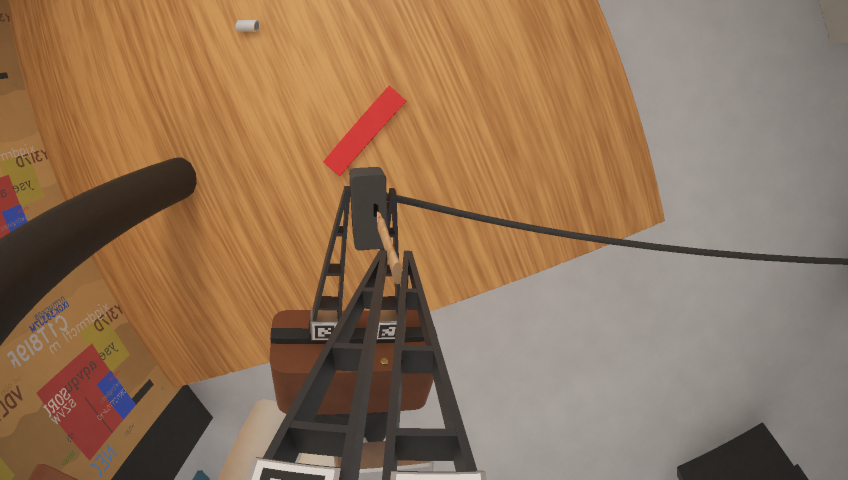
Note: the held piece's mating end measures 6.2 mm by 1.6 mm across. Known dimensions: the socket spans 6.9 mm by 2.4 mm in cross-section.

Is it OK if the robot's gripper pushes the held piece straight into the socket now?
Yes. It's lined up and straight, so push it straight in.
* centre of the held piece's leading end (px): (378, 217)
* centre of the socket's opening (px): (375, 210)
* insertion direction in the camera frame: [-0.20, -0.36, 0.91]
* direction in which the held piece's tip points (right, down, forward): [-0.20, -0.37, 0.91]
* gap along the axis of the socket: 11.4 mm
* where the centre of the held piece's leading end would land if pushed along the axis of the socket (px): (376, 210)
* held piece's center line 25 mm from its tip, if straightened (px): (385, 238)
